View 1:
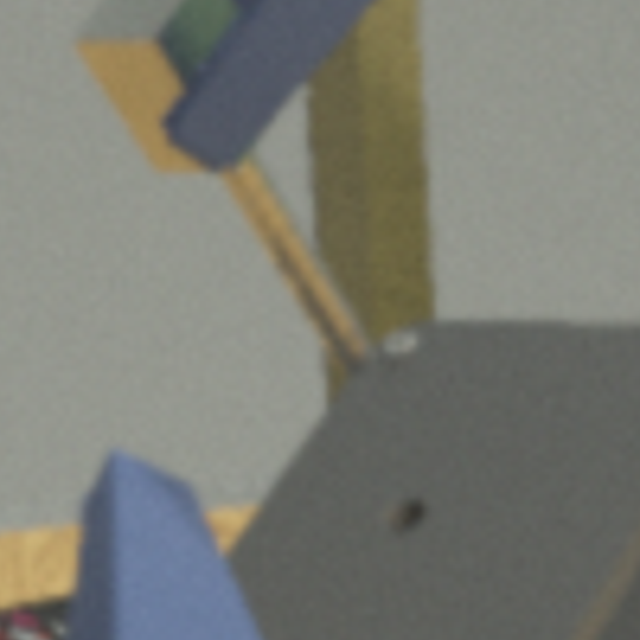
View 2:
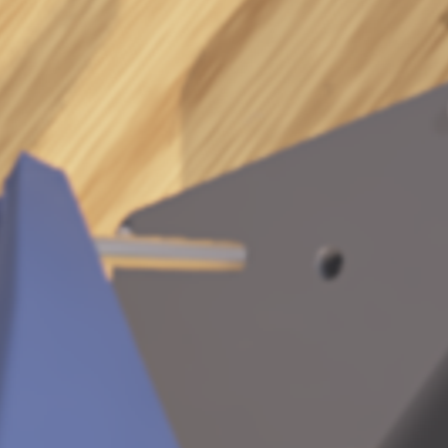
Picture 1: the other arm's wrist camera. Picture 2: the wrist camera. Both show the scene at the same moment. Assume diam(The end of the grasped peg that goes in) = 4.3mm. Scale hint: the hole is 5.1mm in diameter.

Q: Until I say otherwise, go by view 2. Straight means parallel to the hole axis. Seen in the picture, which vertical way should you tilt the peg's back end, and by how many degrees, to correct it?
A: Up, 7°
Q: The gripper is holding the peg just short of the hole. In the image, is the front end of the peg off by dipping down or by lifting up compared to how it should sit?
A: up
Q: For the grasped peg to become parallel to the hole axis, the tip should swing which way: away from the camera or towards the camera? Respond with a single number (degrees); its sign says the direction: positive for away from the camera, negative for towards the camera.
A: 3
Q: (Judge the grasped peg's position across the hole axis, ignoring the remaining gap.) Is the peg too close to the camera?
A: Yes.
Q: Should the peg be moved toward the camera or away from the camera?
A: away from the camera
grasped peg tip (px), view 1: [358, 362]
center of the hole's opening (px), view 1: [404, 515]
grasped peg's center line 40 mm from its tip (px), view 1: [192, 88]
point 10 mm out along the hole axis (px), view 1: [368, 457]
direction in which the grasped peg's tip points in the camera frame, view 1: [0.48, 0.56, 0.67]
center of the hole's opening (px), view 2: [329, 263]
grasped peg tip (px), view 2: [240, 257]
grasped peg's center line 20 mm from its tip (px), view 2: [126, 251]
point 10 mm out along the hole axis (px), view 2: [284, 253]
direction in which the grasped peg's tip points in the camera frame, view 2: [0.89, 0.06, 0.46]
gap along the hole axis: 2.2 cm
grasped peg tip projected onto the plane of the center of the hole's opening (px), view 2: [344, 279]
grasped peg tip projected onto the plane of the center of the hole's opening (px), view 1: [438, 499]
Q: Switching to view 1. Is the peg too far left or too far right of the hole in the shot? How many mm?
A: Right, 4 mm
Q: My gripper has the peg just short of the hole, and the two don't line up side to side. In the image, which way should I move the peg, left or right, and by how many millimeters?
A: Left, 4 mm
